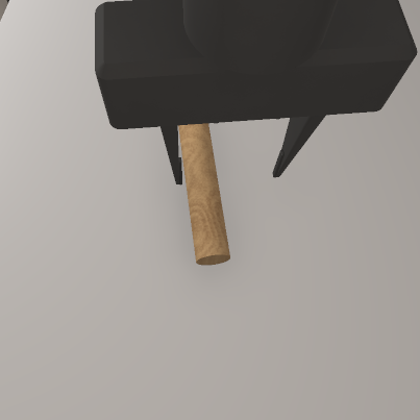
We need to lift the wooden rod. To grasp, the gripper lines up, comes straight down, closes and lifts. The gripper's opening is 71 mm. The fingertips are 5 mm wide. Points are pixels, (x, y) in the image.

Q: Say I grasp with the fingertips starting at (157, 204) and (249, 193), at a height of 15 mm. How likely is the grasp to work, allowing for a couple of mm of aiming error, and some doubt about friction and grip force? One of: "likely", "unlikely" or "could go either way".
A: could go either way
